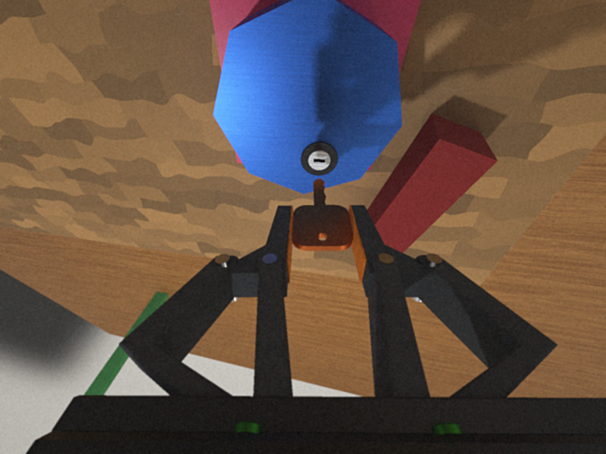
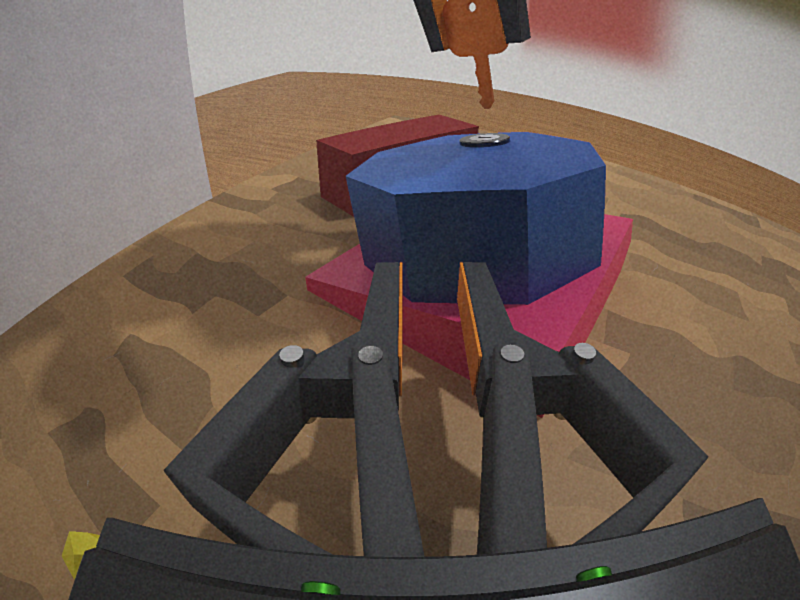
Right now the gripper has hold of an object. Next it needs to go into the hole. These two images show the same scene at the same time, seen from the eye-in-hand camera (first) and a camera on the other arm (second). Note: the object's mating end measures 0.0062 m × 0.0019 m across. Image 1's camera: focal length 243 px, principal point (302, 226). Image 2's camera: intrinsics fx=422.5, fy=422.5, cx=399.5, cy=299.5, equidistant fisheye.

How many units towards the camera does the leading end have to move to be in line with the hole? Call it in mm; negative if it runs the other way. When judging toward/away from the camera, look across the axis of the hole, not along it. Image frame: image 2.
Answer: +4.2
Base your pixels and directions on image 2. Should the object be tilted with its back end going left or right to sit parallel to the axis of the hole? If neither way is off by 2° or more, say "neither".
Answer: neither
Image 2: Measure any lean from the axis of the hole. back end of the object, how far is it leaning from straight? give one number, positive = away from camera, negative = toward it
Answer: -2°
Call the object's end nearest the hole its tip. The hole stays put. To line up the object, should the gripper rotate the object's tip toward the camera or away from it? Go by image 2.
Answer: Rotate the tip 2° toward the camera.
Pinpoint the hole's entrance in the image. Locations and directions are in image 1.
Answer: (319, 160)
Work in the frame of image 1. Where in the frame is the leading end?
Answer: (318, 180)
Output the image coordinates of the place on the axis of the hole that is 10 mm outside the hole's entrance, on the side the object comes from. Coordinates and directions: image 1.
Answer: (319, 171)
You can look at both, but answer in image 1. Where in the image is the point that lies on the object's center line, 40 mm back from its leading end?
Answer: (322, 234)
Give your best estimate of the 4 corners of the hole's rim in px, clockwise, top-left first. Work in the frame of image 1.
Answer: (313, 158), (325, 159), (324, 162), (313, 162)
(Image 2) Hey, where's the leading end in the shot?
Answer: (487, 108)
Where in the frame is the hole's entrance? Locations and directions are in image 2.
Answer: (484, 137)
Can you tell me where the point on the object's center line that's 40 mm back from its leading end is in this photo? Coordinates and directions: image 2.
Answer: (473, 13)
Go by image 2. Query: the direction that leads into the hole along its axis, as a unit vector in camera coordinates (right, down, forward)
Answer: [0.15, 0.84, 0.51]
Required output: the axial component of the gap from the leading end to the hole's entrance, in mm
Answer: 11.4 mm
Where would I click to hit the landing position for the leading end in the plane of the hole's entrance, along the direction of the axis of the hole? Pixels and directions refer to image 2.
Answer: (490, 135)
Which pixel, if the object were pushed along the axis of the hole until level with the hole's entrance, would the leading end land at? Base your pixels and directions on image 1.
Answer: (318, 168)
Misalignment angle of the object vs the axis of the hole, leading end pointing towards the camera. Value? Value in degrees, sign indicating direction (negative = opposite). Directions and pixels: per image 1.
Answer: -2
